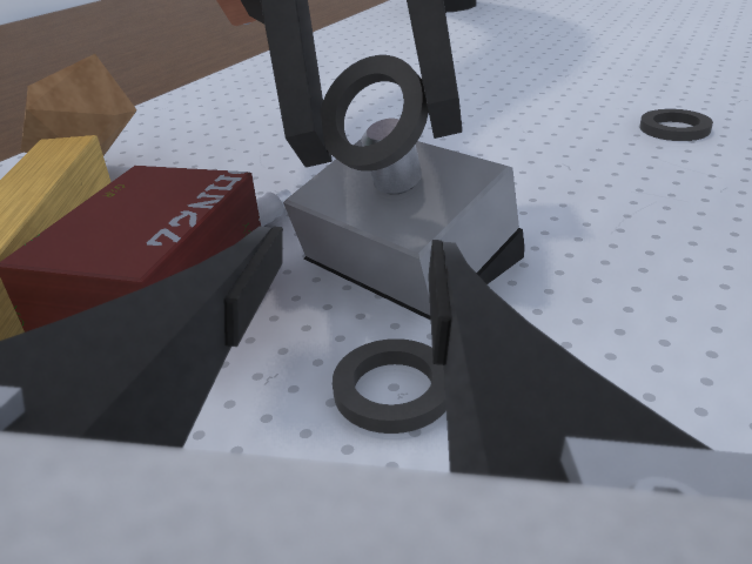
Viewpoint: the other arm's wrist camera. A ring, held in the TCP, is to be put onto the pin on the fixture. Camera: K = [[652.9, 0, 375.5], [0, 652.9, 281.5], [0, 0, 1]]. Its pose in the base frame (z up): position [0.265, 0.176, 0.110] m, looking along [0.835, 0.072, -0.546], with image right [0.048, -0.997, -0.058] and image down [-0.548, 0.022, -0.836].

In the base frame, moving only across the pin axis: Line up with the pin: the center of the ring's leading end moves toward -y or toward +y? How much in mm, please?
0.1 mm -y
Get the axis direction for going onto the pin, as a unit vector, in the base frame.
[0.19, -0.16, -0.97]
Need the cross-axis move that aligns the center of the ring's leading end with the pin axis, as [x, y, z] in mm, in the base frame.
[7.4, -0.1, 1.5]
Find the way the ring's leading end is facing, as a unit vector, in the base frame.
[0.64, -0.39, -0.66]
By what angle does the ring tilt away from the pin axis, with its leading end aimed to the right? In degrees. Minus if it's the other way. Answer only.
+20
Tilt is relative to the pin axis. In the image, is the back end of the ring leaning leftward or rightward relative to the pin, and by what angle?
Leftward, 20°
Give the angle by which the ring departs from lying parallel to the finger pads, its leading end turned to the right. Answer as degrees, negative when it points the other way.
+17
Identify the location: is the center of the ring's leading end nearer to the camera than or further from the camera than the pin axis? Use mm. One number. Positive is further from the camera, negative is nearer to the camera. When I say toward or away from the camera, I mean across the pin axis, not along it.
-7.4
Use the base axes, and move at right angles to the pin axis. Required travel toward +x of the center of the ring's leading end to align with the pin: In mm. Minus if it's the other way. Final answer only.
+7.4
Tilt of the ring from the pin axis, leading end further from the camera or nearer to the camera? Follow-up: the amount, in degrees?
29° further
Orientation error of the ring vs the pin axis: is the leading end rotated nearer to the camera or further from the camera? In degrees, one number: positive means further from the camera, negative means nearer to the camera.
+29
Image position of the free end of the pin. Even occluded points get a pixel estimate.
(385, 128)
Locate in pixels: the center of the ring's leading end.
(376, 116)
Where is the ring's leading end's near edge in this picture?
(398, 161)
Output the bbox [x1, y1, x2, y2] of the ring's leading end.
[328, 63, 429, 171]
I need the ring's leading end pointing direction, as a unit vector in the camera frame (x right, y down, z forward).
[0.46, 0.19, 0.87]
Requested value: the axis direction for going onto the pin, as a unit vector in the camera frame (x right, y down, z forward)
[0.23, 0.70, 0.68]
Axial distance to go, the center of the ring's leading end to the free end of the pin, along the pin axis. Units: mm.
8.3 mm
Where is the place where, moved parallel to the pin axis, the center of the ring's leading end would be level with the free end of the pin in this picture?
(383, 144)
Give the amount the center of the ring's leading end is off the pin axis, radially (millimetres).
7.6
